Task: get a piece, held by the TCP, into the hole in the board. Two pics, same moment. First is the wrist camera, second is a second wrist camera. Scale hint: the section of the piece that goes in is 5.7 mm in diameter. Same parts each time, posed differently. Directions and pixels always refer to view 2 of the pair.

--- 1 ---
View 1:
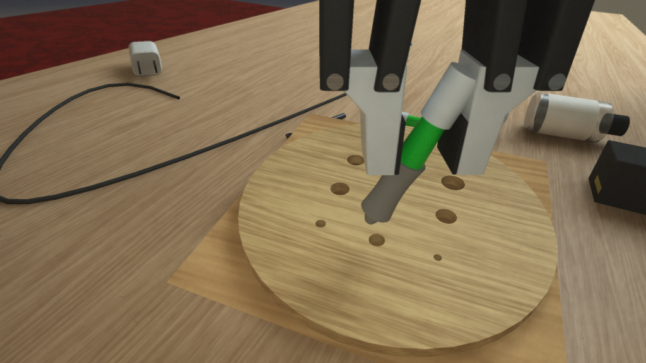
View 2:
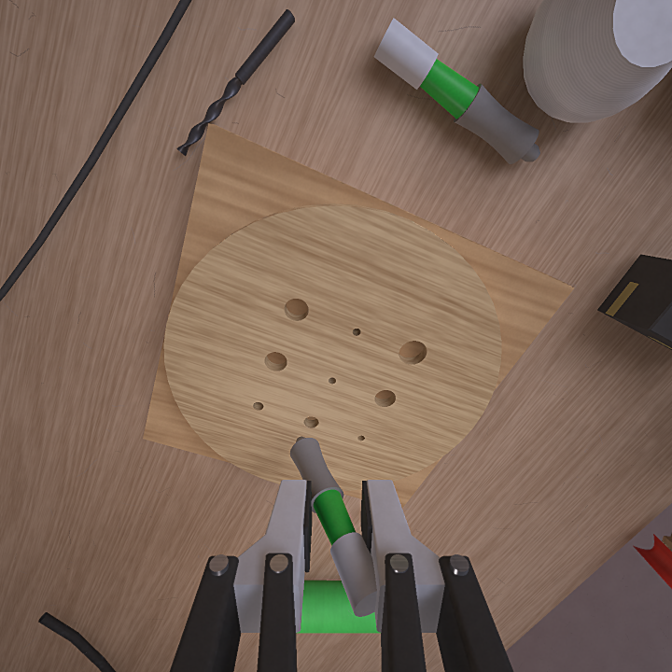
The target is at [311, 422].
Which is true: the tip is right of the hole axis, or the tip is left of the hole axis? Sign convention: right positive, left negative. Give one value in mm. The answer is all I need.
-4.0
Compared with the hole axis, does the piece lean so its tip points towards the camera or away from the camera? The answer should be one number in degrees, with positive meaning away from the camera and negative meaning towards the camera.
3
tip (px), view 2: [300, 439]

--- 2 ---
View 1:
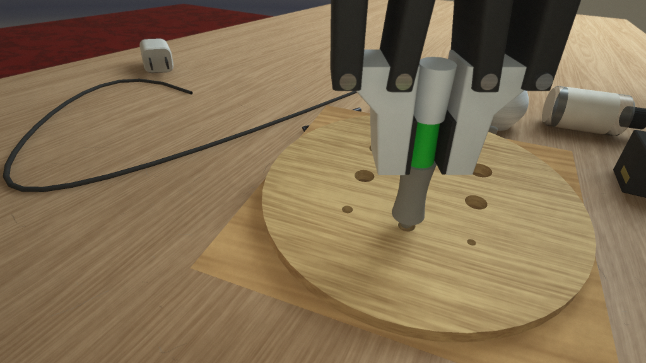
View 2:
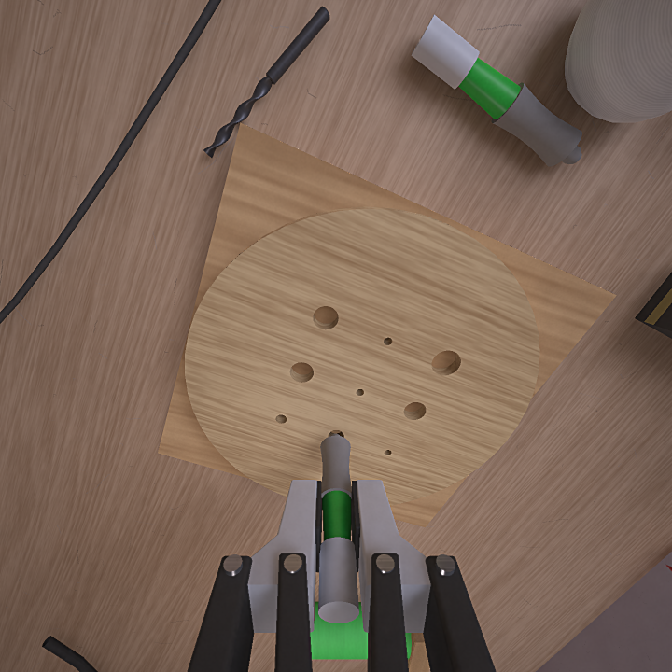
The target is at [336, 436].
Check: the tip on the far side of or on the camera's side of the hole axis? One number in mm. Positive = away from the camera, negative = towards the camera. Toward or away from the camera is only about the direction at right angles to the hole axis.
0.1
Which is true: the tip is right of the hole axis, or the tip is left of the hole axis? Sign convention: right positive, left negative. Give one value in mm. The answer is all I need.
-0.3
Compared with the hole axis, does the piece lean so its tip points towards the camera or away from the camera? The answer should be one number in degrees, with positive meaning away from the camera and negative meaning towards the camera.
0
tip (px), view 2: [335, 436]

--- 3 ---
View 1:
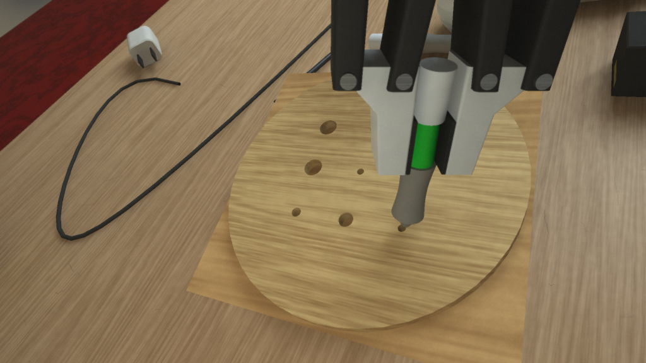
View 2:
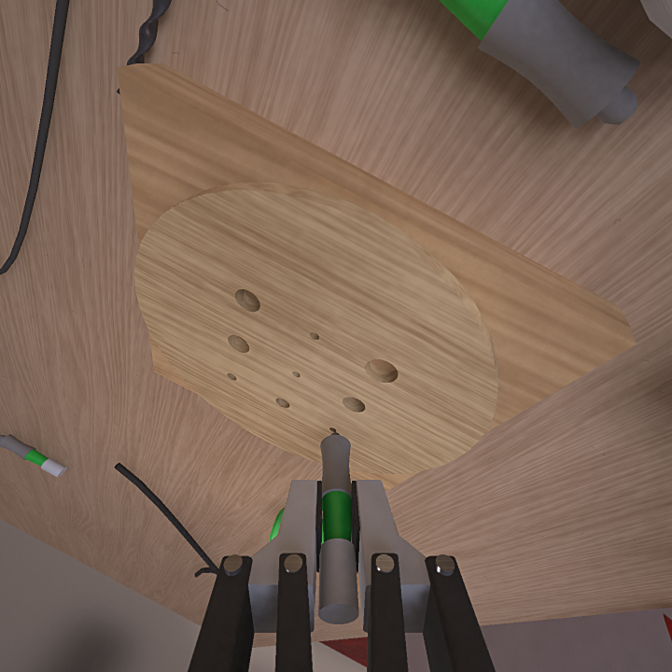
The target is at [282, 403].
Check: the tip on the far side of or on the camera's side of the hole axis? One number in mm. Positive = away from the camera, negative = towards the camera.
0.7
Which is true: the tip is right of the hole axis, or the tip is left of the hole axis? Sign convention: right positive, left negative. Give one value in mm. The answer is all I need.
26.3
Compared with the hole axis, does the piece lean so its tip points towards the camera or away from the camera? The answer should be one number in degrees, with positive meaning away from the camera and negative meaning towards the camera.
22
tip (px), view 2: [335, 435]

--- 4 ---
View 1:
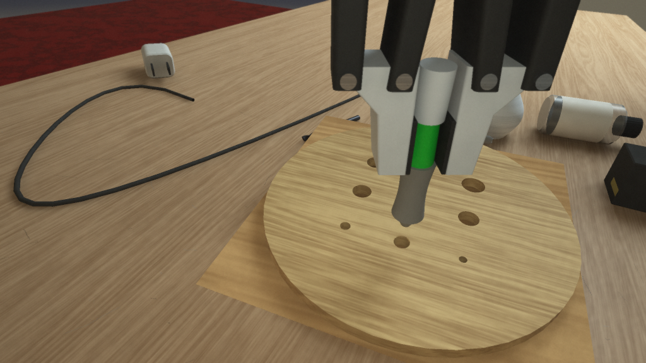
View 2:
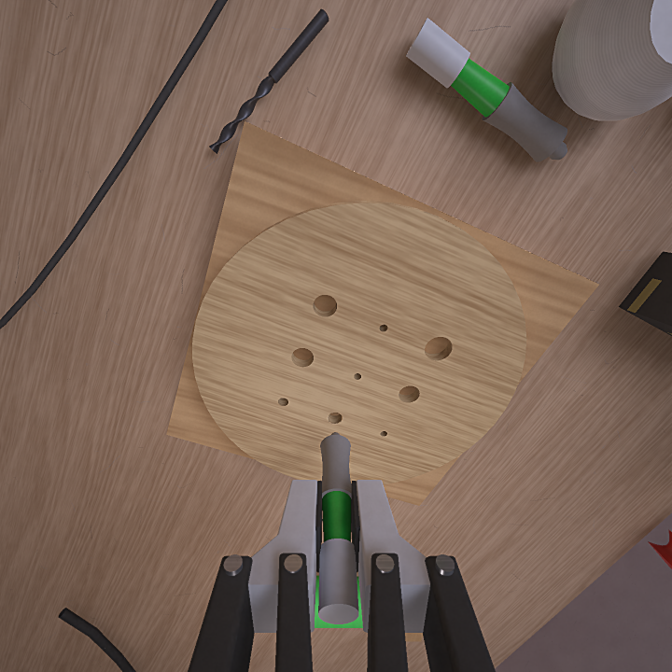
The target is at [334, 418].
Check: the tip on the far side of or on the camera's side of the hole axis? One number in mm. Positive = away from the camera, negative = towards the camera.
0.0
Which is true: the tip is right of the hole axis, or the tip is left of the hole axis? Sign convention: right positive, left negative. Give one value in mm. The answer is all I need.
0.0
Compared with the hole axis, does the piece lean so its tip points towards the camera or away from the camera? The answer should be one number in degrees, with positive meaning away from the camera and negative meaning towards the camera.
0
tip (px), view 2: [335, 435]
